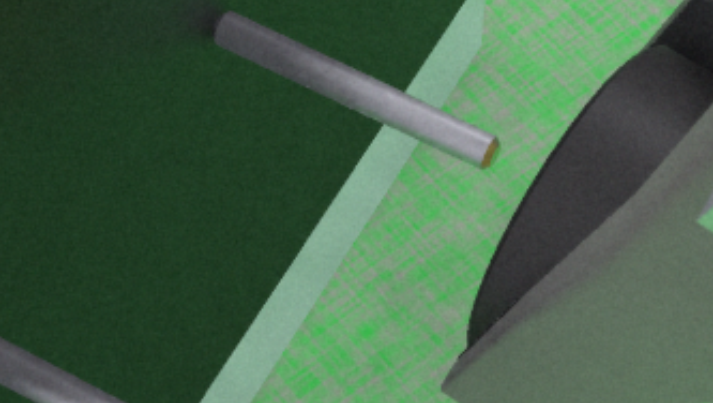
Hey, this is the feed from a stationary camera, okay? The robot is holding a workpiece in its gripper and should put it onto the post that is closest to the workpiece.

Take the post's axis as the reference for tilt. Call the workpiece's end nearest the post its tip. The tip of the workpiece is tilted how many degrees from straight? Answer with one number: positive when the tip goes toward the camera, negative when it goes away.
-4°

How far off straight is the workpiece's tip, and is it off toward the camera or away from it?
4°, away from the camera

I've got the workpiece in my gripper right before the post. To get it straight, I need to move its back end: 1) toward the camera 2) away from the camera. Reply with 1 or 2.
2

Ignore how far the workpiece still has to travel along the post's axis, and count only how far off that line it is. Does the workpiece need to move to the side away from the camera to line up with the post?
No

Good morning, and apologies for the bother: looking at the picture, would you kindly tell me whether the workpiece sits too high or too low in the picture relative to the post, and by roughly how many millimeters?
Too low, by 1.7 mm

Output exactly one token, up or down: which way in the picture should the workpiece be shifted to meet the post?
up

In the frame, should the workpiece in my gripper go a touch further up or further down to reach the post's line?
up

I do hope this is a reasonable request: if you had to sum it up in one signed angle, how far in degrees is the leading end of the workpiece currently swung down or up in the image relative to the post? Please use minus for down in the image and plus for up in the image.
+6°

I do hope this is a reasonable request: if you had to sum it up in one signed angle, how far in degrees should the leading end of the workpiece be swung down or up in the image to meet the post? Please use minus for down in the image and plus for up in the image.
-6°
